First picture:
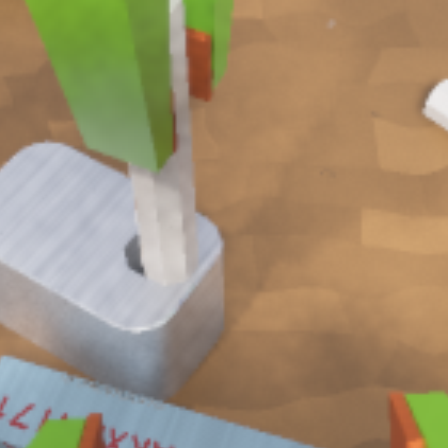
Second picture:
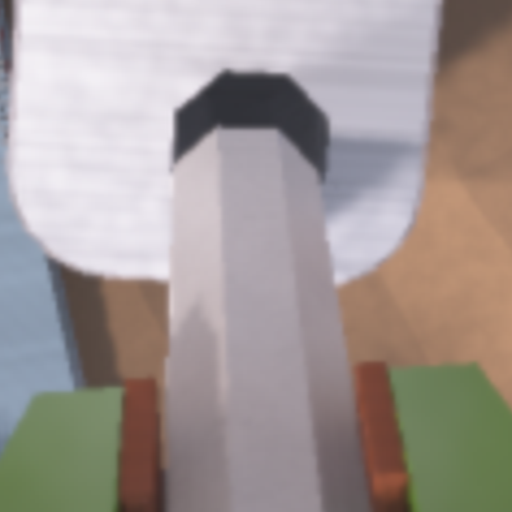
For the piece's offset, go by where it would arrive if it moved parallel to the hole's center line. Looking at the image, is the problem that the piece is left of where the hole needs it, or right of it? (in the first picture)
It's right of it.

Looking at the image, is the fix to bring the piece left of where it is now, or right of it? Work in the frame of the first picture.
The fix is to bring it left.

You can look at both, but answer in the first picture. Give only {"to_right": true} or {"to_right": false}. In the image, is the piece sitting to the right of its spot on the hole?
{"to_right": true}

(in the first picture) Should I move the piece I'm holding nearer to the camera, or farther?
I should move it farther.

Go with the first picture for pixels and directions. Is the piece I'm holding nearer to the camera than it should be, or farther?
It's nearer than it should be.

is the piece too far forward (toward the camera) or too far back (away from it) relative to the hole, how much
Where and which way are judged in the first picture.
too far forward, 3.0 mm
